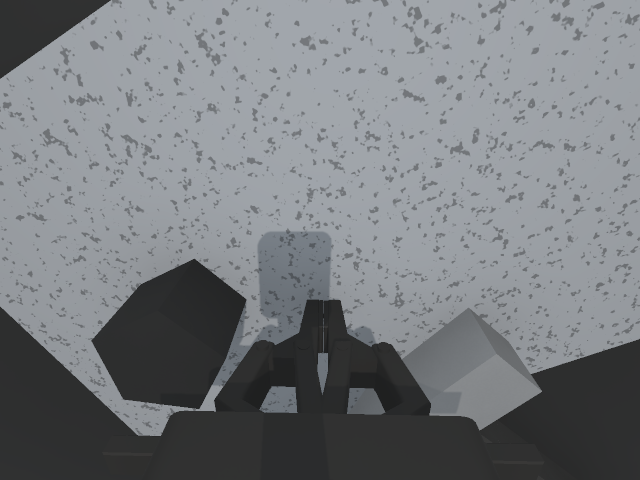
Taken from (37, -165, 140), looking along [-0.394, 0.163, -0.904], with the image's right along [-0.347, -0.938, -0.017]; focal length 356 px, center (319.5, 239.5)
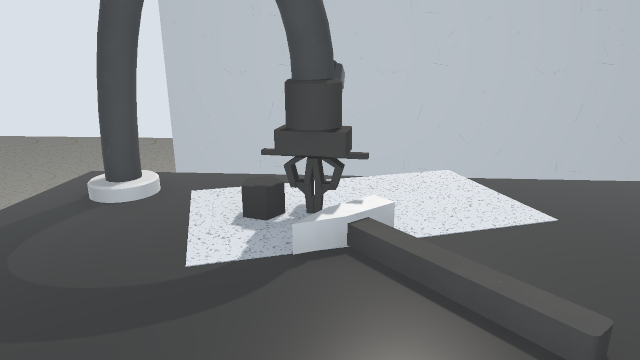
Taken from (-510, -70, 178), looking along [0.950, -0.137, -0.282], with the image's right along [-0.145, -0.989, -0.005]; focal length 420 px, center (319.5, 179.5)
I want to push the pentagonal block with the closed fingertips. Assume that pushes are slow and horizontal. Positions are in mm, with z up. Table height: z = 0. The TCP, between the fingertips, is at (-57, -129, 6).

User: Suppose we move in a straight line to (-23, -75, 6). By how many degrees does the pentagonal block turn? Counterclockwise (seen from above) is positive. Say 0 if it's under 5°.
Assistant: 64

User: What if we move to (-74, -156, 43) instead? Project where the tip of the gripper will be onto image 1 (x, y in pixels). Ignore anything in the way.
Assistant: (404, 388)

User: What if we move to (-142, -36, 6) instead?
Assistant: (225, 465)
